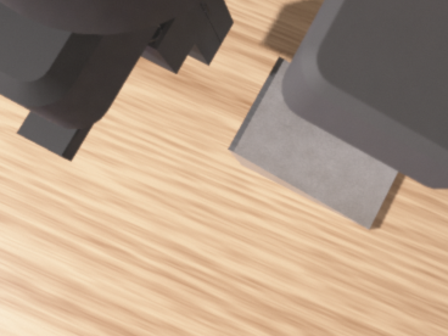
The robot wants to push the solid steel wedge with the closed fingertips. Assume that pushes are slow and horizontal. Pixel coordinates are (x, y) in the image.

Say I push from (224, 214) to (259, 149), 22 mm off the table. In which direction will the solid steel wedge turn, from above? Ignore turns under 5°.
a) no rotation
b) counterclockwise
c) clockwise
c
